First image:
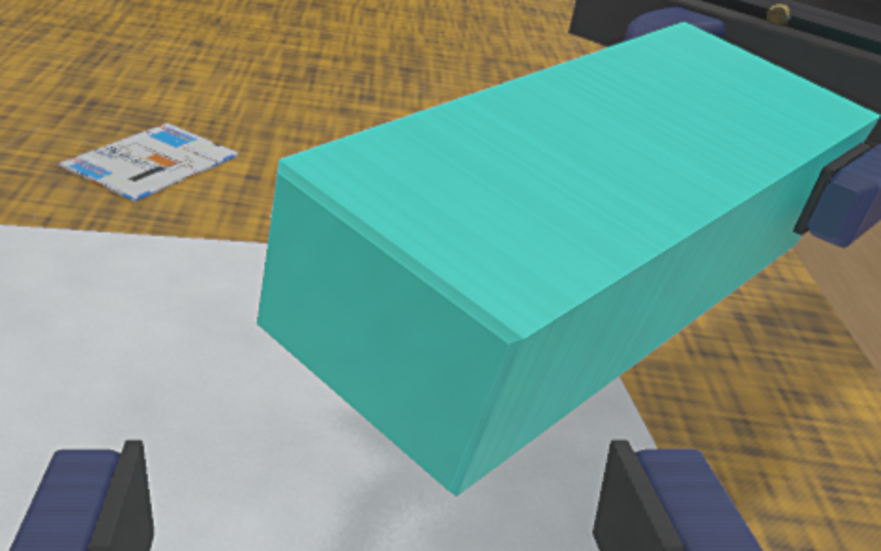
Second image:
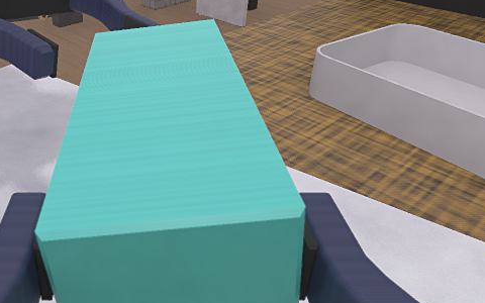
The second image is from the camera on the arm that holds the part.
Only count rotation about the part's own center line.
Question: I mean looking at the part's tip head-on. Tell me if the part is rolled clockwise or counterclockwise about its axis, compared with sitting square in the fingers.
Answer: Clockwise
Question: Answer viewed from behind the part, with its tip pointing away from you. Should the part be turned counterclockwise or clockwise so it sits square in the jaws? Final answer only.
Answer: Clockwise
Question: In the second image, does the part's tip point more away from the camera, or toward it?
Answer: Away
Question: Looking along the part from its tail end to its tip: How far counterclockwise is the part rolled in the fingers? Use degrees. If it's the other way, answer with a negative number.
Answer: 7
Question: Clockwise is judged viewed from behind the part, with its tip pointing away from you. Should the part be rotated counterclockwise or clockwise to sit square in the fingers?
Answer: Clockwise
